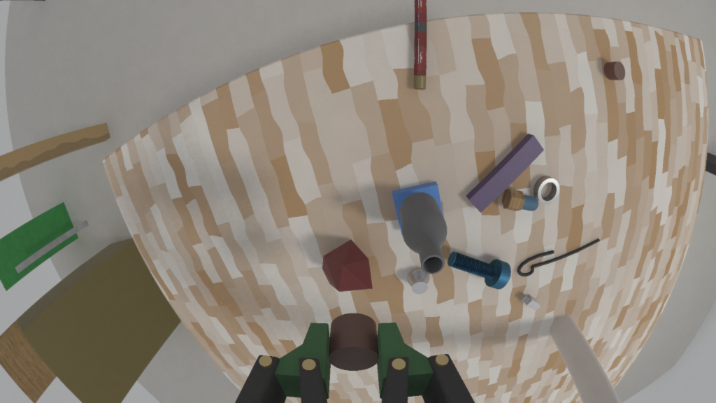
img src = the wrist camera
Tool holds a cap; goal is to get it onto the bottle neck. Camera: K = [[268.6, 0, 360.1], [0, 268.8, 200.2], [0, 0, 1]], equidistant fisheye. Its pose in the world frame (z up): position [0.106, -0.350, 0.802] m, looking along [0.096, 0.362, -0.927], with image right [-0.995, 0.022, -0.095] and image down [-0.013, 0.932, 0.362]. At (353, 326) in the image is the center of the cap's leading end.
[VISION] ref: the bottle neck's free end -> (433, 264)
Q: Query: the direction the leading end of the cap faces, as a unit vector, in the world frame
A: [0.12, -0.08, -0.99]
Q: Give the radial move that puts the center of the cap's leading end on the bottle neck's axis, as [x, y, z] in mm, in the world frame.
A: [-42.8, 7.1, 0.0]
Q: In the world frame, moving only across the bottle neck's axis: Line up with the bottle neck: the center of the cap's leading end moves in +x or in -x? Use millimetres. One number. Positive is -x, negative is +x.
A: 42.8
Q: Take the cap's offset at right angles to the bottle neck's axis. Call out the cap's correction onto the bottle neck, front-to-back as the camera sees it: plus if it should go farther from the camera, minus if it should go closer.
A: +11.1 mm
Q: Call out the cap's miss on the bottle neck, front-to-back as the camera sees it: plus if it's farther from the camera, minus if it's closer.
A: -11.1 mm
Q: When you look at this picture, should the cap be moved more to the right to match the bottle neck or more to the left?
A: right
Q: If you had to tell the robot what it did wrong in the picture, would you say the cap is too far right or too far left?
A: I'd say it's too far left.
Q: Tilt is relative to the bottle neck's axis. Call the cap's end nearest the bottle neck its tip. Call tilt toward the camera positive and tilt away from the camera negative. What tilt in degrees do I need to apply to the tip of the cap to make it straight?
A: -5°
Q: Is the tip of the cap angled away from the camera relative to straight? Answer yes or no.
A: no
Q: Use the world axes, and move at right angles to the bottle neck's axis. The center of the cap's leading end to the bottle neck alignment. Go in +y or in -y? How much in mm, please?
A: +y, 7.1 mm
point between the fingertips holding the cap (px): (353, 338)
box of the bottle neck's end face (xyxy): [421, 255, 444, 274]
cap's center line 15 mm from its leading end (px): (353, 355)
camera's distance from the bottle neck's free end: 17.2 cm
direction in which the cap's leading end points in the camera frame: [-0.03, -0.44, 0.90]
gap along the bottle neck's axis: 59.1 mm
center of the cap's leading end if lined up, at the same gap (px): (448, 337)
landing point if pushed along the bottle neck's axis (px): (364, 254)
